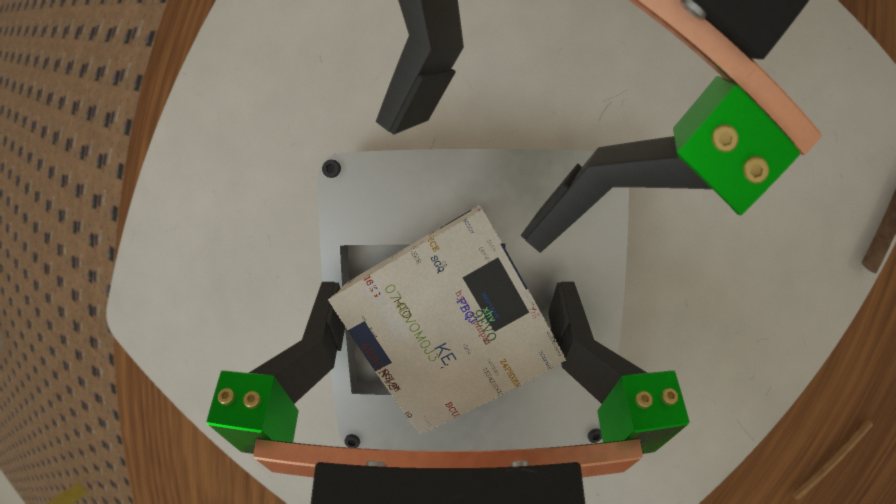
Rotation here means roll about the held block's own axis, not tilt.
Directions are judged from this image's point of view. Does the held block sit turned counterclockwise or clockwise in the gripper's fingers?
counterclockwise
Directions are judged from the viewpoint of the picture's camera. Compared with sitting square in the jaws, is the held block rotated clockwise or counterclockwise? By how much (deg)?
counterclockwise, 30.4 deg
